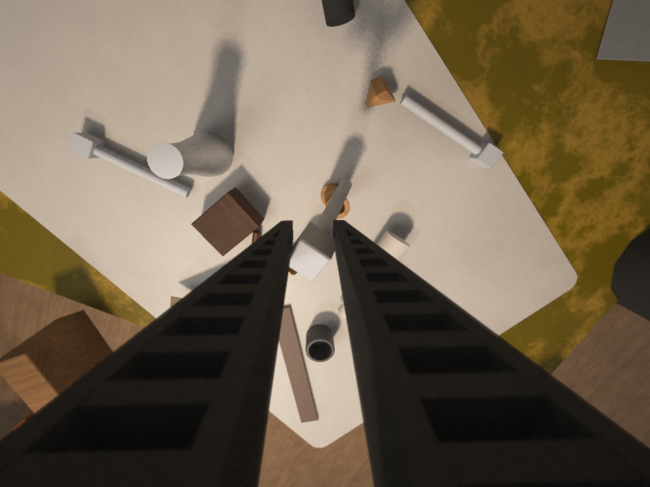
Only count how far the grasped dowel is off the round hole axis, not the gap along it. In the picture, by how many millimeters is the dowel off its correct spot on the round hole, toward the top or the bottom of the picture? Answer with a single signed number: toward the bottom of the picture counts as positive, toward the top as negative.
-14 mm
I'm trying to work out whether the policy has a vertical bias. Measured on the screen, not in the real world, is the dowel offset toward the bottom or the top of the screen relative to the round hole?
Top
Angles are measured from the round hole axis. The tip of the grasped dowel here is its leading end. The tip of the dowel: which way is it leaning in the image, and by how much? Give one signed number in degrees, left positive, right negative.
-16°
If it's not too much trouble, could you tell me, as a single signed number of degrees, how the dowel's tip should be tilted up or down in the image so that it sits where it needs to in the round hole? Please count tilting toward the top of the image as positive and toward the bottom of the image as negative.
-11°
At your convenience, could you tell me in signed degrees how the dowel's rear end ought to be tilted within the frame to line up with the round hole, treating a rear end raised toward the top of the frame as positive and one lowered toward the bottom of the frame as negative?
+11°
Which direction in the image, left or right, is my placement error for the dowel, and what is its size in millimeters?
Right, 3 mm
